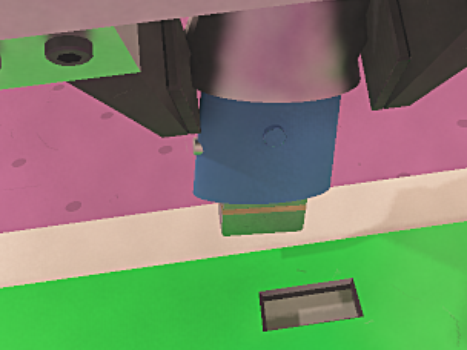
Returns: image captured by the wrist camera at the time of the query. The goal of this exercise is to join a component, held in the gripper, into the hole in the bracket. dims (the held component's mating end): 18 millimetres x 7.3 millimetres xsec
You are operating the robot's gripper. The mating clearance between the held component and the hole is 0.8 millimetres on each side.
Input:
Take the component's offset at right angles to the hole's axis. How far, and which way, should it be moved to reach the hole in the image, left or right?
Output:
8.9 mm right

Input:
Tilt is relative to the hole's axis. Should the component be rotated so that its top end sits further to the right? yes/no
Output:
no

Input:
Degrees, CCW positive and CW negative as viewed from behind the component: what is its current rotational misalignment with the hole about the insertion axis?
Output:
4.4°

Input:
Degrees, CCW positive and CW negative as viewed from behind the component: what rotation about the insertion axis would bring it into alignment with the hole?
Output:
-4.4°

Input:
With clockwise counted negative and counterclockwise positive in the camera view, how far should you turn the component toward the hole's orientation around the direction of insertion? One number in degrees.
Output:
-4.4°

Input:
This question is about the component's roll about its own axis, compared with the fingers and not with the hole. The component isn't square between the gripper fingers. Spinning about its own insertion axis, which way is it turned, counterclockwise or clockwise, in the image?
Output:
counterclockwise

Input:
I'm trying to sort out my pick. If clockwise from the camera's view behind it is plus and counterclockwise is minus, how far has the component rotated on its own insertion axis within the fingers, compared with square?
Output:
-5.0°

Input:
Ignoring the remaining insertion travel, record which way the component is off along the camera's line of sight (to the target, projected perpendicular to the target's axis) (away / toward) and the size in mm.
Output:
Away, 13.3 mm
